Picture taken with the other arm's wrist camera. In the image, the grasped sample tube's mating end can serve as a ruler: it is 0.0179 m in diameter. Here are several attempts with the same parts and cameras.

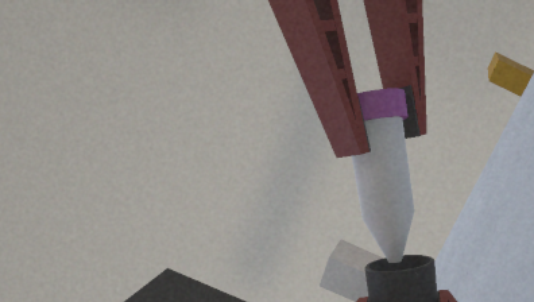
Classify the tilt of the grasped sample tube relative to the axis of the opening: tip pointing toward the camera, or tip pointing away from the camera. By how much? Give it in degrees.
toward, 1.7°
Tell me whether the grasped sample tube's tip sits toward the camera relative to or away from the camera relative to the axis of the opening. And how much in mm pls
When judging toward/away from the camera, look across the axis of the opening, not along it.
away, 1.4 mm
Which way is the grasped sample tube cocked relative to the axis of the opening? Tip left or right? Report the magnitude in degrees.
right, 2.2°
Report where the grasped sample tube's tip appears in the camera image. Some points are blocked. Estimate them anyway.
(395, 261)
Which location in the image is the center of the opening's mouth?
(399, 262)

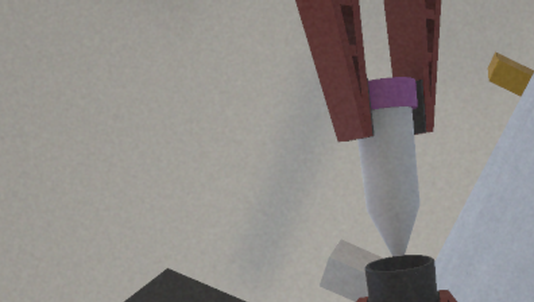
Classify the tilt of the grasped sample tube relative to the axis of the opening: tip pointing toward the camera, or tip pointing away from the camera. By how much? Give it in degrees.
0.0°
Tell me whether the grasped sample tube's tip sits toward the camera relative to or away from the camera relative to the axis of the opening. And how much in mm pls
0.0 mm
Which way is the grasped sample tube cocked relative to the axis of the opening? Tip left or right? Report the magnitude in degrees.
0.0°
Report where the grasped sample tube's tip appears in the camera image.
(398, 254)
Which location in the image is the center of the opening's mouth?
(399, 262)

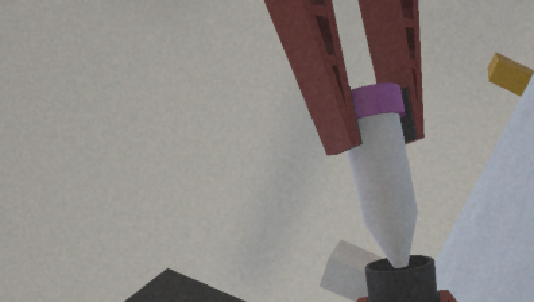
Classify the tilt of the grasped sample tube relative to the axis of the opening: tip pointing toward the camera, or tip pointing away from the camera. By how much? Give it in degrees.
toward, 5.5°
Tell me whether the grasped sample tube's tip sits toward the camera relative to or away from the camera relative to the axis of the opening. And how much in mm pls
toward, 8.0 mm
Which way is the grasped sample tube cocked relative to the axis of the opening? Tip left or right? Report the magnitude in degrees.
right, 5.7°
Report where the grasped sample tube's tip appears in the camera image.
(401, 266)
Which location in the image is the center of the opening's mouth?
(399, 262)

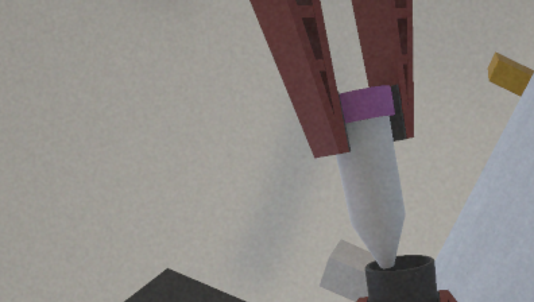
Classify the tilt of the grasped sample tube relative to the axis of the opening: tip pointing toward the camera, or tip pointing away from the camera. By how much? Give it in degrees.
away, 3.3°
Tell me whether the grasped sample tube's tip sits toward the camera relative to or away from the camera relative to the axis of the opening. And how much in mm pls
toward, 4.9 mm
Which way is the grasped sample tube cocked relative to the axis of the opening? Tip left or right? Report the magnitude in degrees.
right, 4.0°
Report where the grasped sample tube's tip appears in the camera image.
(387, 266)
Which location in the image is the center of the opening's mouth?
(399, 262)

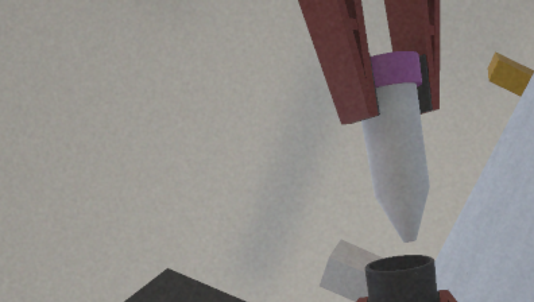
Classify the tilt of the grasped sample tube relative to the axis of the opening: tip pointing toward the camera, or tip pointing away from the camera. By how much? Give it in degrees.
away, 0.3°
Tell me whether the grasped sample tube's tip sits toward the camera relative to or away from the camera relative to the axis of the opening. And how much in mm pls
toward, 4.2 mm
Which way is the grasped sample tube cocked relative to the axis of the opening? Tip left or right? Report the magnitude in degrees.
right, 3.3°
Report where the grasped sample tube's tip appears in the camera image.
(409, 240)
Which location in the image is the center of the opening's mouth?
(399, 262)

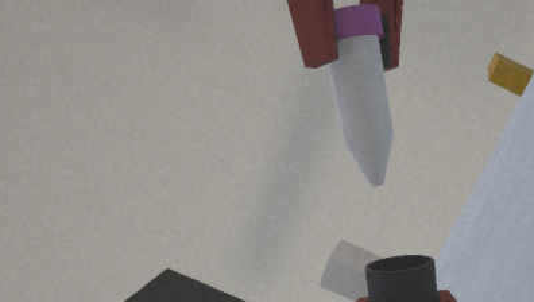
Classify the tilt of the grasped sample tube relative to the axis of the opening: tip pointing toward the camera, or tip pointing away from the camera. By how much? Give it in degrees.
away, 3.7°
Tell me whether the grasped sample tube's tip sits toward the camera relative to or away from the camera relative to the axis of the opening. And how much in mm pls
away, 17.2 mm
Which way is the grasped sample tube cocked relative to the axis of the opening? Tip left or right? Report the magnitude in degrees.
right, 4.0°
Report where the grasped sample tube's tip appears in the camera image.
(377, 185)
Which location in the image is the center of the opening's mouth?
(399, 262)

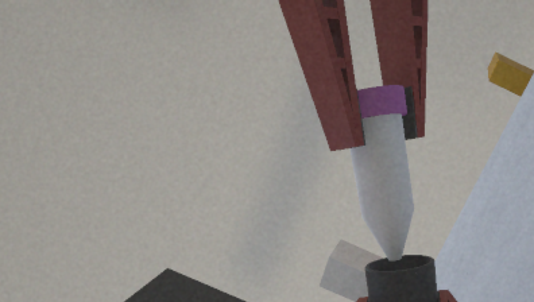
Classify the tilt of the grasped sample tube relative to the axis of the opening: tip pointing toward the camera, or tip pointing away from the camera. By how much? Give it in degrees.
toward, 0.3°
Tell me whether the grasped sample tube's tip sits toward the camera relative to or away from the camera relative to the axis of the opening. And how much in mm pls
away, 1.3 mm
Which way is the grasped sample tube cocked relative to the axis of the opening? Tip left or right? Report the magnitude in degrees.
right, 2.5°
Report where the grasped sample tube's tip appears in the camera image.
(395, 259)
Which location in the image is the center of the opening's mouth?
(399, 262)

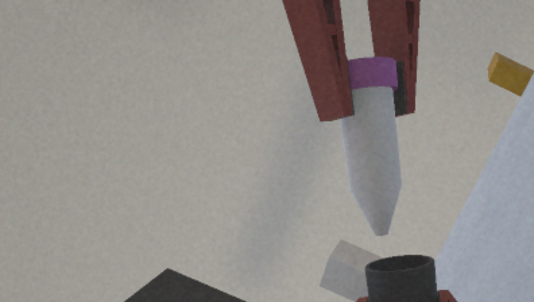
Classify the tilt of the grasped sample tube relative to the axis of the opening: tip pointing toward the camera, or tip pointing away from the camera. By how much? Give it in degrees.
0.0°
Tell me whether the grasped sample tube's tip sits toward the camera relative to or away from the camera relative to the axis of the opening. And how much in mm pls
away, 5.4 mm
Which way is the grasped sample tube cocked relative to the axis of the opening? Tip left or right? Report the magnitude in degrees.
0.0°
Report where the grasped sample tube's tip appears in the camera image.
(381, 234)
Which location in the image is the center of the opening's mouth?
(399, 262)
